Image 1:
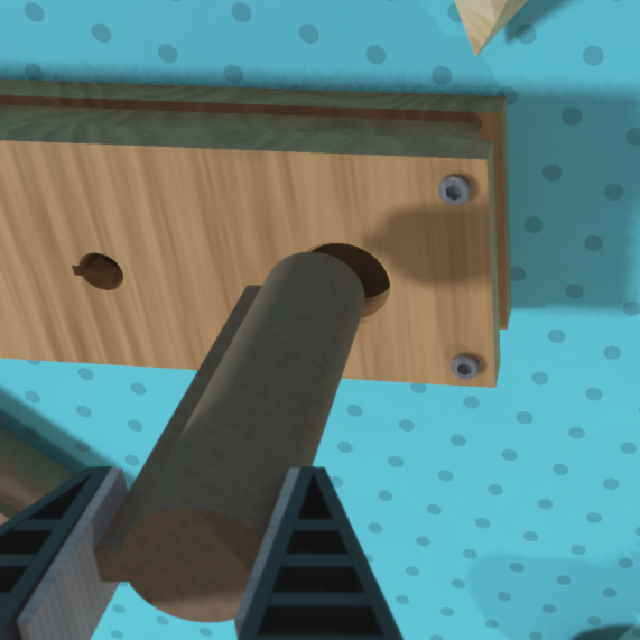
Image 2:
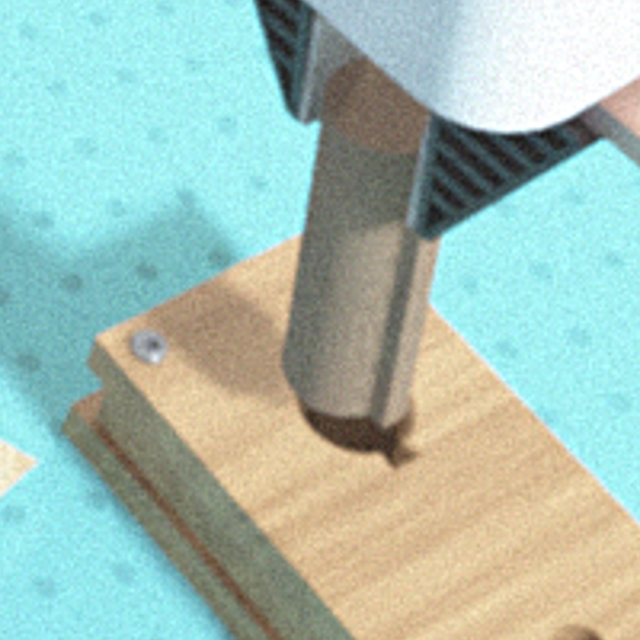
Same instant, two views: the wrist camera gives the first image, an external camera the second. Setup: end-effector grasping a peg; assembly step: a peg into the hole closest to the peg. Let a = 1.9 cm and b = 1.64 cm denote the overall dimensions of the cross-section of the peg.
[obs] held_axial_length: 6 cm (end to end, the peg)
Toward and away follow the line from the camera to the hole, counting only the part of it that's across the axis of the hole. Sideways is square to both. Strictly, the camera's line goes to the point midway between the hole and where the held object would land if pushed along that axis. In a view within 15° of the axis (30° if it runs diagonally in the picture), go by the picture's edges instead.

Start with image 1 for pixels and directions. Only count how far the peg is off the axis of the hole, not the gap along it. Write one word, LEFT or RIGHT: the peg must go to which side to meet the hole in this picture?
RIGHT
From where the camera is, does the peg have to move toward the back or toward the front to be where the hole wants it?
back
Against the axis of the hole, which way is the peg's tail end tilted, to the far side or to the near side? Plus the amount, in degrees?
near side, 8.5°
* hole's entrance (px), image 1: [343, 284]
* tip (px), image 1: [314, 296]
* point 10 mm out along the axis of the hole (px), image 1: [328, 317]
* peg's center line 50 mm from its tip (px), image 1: [225, 504]
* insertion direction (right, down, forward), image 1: [0.10, -0.53, 0.84]
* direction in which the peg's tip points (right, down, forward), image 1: [0.00, -0.43, 0.90]
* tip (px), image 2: [340, 368]
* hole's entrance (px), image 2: [353, 402]
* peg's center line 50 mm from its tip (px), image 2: [380, 150]
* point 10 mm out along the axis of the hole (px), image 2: [371, 363]
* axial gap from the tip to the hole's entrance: 14 mm
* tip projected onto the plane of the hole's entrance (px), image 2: [315, 423]
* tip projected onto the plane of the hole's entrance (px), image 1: [338, 249]
